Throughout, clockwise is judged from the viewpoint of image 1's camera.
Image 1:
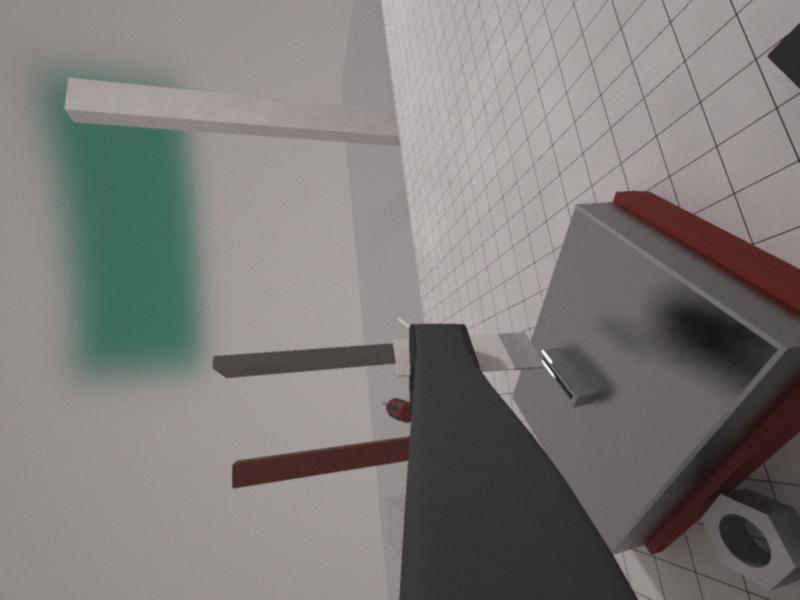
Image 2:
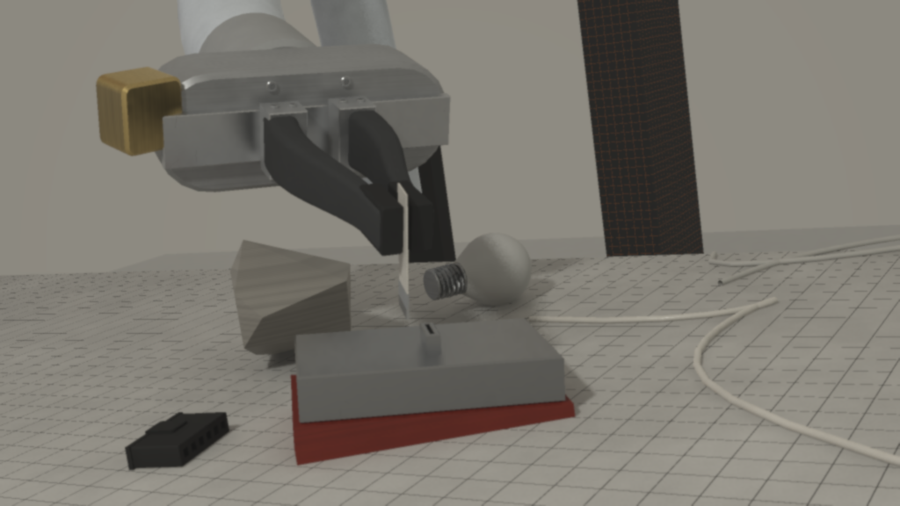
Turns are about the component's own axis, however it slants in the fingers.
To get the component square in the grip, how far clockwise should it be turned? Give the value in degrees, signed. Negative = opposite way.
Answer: -11
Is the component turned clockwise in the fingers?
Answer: yes
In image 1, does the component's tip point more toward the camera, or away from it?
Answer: away
